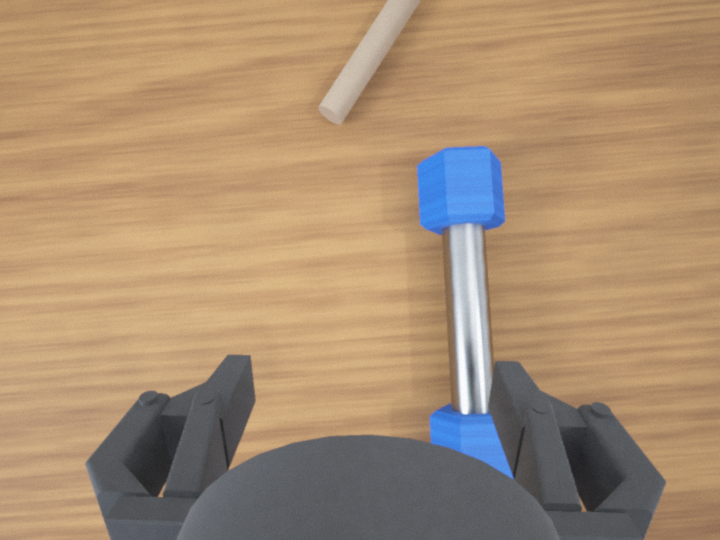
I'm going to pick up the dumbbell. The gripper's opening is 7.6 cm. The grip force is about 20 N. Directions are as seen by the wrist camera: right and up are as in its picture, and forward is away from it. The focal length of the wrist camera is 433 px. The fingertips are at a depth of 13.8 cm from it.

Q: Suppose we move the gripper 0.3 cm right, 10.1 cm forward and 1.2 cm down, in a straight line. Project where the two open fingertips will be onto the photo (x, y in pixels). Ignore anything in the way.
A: (303, 354) and (440, 357)

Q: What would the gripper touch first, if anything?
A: The dumbbell
